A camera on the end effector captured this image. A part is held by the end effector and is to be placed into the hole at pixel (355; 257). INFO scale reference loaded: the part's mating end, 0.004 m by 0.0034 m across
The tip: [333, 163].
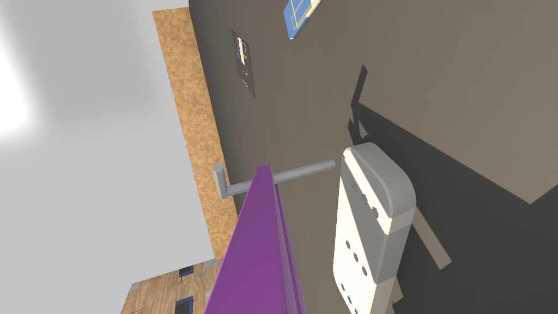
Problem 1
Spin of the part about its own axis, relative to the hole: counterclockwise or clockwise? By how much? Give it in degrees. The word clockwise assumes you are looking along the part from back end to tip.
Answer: Hard to tell from this view: somewhere between 48 deg clockwise and 2 deg counterclockwise. I'd look again from closer, or from another side.
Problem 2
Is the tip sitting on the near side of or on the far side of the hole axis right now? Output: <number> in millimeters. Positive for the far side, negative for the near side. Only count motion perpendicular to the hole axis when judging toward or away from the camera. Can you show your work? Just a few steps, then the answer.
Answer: Tip at [333, 163], hole at [355, 257]
Gap along the axis ≈ 3.0 mm
Pushed straight in, it lands at [340, 161]
Its miss has a component of 15.9 px to the near side
Scale that way ≈ 0.87 px/mm
Offset = 15.9 / 0.87 = 18.3 mm
Final answer: -18.3
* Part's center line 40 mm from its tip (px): [241, 187]
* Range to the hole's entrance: 15.2 cm
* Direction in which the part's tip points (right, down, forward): [0.95, -0.23, 0.22]
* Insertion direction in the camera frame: [0.95, -0.23, 0.22]
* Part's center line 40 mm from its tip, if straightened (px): [241, 187]
